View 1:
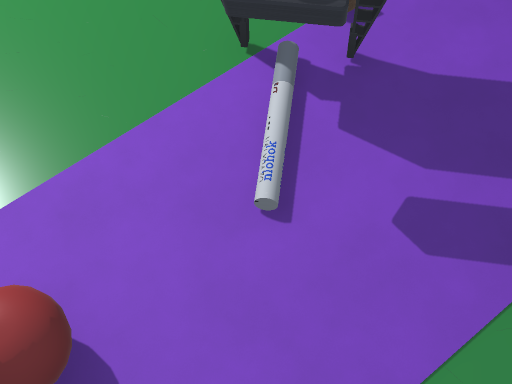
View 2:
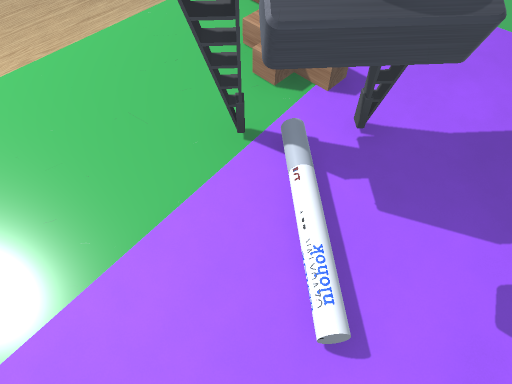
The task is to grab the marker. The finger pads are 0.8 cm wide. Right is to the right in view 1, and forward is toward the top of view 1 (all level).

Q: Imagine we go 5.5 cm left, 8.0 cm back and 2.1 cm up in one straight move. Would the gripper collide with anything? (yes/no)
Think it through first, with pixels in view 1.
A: Path of the gripper's tip: (297, 47) to (222, 113)
Height above the table: 0.3 cm to 2.5 cm
Nothing is in the way.
Answer: no
